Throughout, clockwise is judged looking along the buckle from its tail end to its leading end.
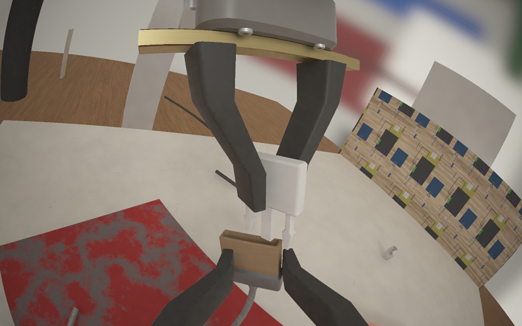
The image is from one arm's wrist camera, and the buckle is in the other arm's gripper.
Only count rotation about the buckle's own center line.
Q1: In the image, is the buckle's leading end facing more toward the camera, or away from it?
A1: away
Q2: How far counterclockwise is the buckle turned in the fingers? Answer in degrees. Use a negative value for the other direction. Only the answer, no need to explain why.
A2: 23
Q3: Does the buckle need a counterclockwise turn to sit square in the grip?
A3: no
